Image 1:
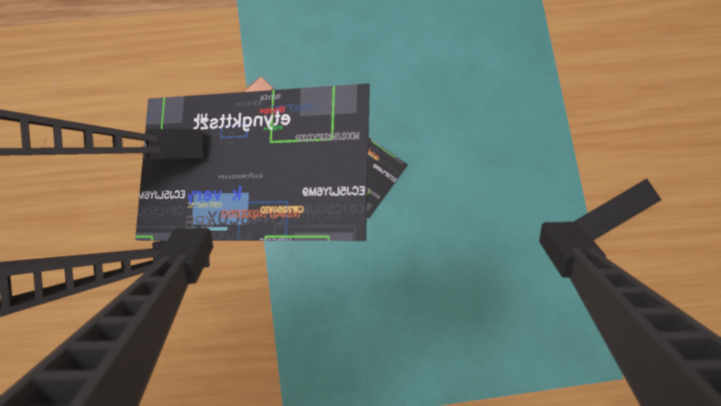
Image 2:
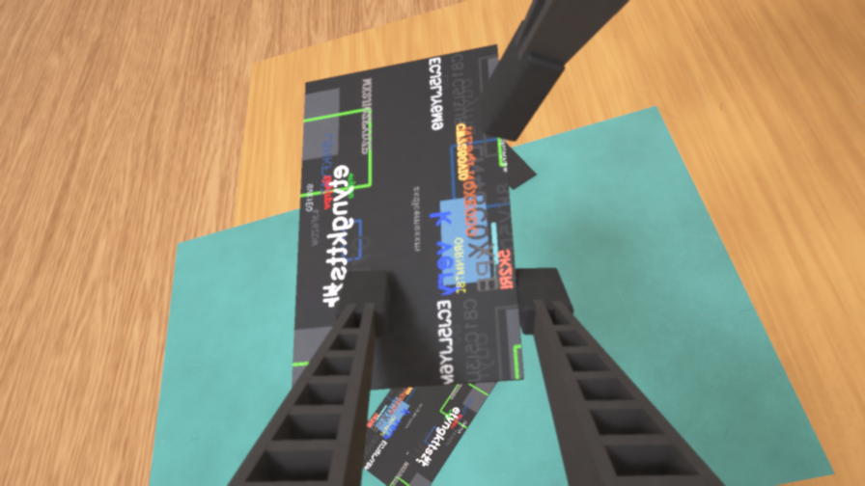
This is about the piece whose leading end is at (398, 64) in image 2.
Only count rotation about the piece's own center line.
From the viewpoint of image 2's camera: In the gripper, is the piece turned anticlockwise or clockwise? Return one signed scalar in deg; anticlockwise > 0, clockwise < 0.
15.2
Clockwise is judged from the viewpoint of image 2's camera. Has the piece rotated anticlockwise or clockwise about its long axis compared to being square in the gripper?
Anticlockwise
